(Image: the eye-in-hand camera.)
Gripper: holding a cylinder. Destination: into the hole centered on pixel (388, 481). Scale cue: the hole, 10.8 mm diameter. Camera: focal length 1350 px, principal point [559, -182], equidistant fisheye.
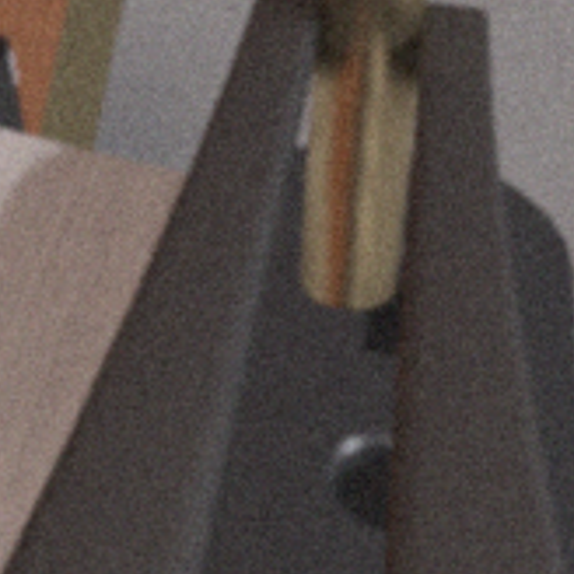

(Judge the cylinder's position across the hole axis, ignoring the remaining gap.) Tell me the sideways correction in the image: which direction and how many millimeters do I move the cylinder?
Right, 8.3 mm

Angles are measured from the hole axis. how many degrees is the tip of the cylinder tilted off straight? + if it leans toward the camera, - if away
+6°

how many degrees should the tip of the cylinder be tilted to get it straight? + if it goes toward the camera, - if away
-6°

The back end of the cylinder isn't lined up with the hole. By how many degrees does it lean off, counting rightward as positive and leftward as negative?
-6°

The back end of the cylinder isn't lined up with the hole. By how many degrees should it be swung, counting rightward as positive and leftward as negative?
+6°

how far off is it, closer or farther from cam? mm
farther, 10.1 mm

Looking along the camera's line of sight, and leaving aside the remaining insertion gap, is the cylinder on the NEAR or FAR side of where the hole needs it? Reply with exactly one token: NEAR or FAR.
FAR
